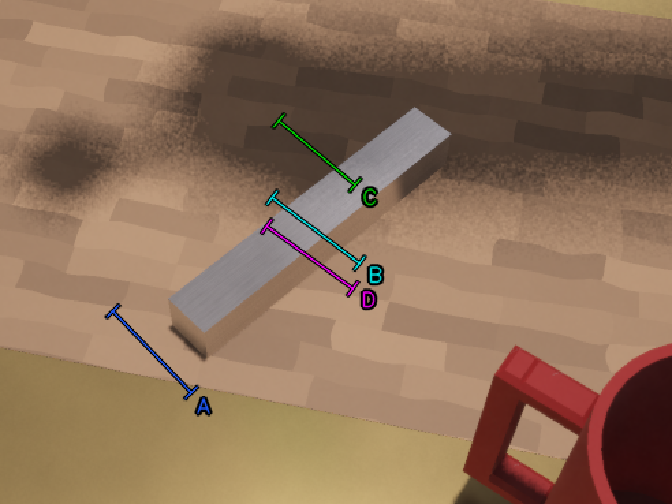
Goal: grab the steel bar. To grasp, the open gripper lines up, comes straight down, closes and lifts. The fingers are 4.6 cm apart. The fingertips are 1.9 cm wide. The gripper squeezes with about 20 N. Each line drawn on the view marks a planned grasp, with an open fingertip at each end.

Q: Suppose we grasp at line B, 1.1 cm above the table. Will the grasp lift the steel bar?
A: Yes.
